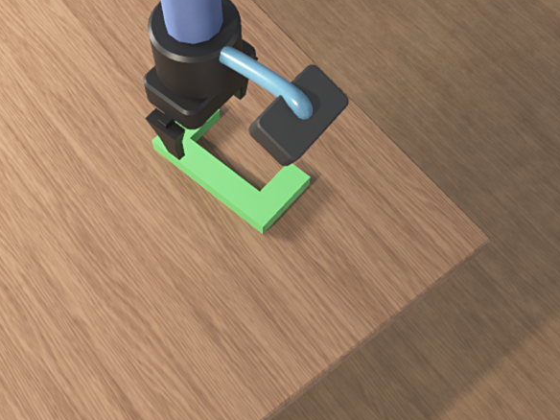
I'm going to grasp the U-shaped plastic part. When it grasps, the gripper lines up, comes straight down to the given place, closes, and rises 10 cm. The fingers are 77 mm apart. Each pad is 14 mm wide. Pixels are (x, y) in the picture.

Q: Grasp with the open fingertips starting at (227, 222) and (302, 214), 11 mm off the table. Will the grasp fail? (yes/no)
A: yes
